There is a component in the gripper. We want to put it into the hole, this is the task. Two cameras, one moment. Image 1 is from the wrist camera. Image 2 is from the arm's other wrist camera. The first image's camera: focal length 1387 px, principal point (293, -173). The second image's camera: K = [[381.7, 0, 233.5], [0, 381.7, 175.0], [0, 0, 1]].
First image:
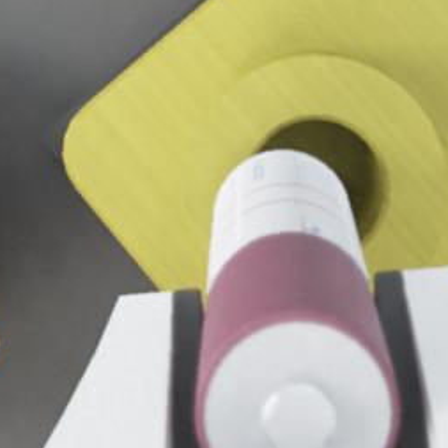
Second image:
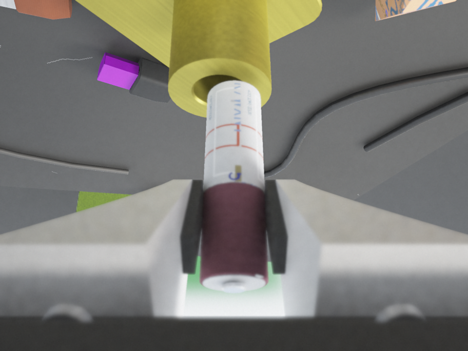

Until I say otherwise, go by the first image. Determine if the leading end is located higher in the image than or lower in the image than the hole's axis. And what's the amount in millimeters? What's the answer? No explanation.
2.5 mm lower
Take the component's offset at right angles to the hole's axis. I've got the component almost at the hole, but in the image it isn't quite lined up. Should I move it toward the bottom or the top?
top
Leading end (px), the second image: (233, 98)
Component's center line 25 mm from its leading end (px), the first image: (288, 295)
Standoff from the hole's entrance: 3.5 mm
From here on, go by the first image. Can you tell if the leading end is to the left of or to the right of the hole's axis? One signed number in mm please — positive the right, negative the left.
-3.7
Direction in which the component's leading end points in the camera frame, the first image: [-0.03, 0.01, 1.00]
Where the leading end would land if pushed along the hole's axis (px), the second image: (233, 87)
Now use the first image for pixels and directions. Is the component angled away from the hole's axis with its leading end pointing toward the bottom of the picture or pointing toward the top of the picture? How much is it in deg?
8° up
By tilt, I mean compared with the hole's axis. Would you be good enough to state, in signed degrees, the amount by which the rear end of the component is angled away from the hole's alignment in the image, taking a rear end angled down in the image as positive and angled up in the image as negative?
+8°
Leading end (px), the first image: (282, 217)
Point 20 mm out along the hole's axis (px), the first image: (321, 214)
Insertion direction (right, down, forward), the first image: [-0.01, 0.14, 0.99]
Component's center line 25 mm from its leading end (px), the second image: (233, 178)
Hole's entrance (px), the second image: (220, 92)
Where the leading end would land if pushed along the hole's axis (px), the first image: (282, 212)
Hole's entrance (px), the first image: (316, 189)
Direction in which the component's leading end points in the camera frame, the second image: [0.00, -0.87, 0.50]
